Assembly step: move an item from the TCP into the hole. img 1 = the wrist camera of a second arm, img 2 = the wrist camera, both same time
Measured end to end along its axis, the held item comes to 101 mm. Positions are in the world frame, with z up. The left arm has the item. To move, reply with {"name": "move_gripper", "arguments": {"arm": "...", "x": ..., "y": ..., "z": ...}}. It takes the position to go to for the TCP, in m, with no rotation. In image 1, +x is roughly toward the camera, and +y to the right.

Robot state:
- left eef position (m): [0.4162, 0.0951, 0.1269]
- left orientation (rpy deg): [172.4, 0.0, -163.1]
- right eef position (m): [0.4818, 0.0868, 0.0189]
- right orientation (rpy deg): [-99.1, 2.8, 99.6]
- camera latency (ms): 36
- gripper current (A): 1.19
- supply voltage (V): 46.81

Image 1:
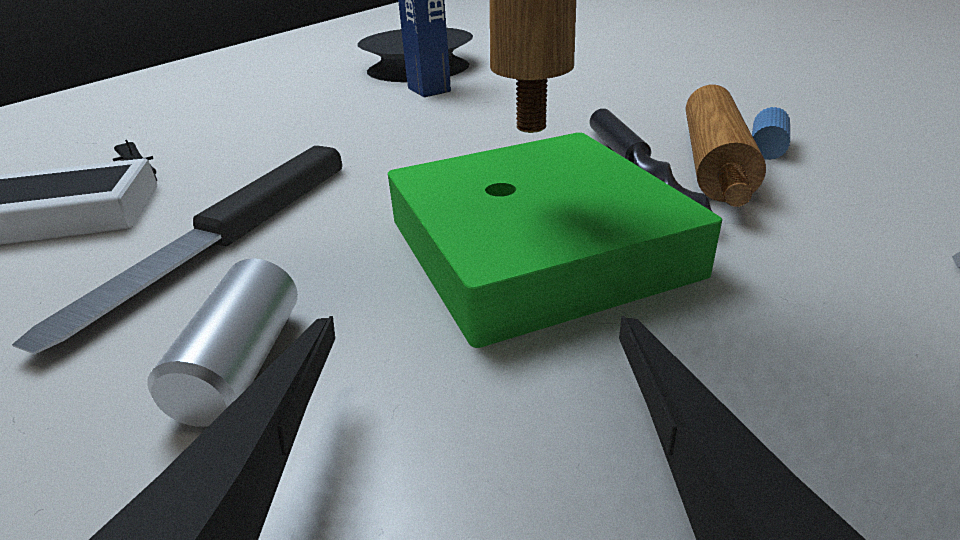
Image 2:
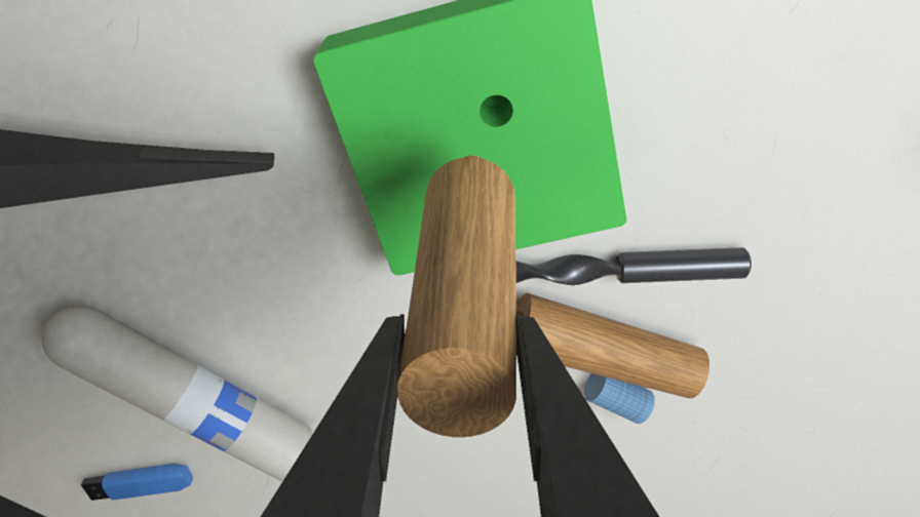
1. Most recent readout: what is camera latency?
36 ms
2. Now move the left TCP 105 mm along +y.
{"name": "move_gripper", "arguments": {"arm": "left", "x": 0.4162, "y": 0.2001, "z": 0.1269}}
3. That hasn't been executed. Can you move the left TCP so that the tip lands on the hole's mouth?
{"name": "move_gripper", "arguments": {"arm": "left", "x": 0.4111, "y": 0.0837, "z": 0.1018}}
